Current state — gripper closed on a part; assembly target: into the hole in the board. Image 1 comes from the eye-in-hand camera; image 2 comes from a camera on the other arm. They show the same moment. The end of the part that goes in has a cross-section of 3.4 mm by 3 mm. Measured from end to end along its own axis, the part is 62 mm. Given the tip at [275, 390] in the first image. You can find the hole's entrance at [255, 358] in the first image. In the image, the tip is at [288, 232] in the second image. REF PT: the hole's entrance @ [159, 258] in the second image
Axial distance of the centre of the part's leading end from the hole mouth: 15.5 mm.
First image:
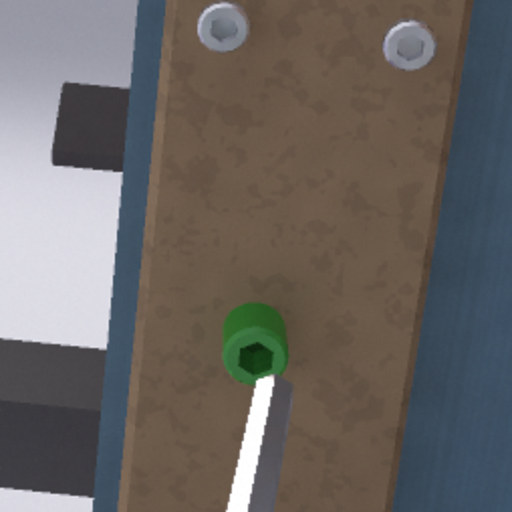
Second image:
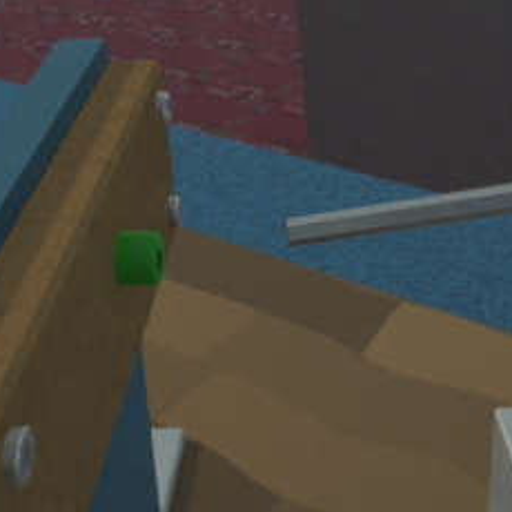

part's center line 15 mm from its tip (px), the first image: [252, 501]
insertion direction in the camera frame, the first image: [0.05, -0.27, 0.96]
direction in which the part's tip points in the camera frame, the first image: [0.21, -0.24, 0.95]
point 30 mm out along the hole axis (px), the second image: [406, 258]
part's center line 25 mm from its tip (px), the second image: [487, 202]
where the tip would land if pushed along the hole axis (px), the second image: [169, 233]
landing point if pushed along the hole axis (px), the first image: [267, 297]
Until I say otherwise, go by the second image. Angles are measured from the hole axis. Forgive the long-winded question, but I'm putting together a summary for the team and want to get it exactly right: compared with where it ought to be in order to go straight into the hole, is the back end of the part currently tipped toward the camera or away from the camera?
Toward
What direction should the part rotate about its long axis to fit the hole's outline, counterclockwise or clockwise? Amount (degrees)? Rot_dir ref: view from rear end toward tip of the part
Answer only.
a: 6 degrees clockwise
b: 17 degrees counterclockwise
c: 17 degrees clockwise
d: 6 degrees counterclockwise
a
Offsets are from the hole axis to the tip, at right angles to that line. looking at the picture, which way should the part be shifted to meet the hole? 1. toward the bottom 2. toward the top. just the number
1
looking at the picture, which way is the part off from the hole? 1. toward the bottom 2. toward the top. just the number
2
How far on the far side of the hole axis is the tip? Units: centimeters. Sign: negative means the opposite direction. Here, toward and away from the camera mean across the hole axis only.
0.58
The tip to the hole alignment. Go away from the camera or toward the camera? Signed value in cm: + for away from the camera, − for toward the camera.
-0.58
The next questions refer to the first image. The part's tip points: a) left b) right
b
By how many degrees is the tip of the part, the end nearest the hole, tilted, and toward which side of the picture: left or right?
9° to the right
